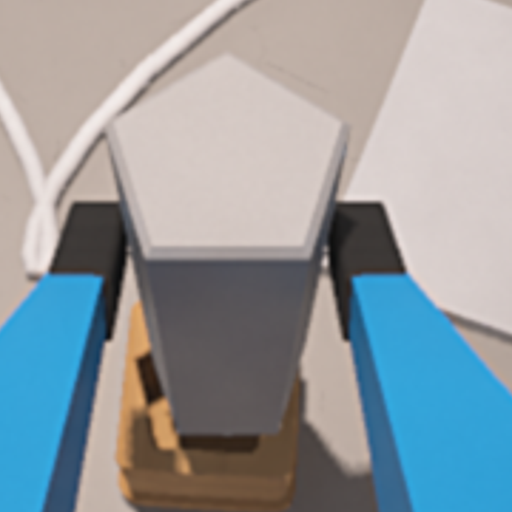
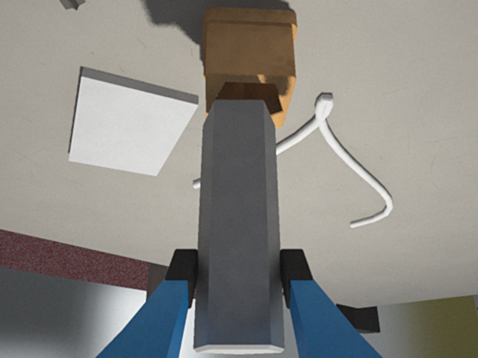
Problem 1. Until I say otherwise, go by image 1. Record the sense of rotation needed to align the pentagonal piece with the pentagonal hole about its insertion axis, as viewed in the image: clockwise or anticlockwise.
clockwise

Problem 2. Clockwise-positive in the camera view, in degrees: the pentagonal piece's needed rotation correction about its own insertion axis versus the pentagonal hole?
4°

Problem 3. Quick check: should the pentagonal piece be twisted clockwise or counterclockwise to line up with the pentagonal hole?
clockwise

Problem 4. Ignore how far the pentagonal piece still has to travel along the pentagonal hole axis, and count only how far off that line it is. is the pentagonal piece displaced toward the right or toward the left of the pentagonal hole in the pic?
toward the right

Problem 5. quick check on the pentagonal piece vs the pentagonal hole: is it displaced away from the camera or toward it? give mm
away from the camera, 1.4 mm
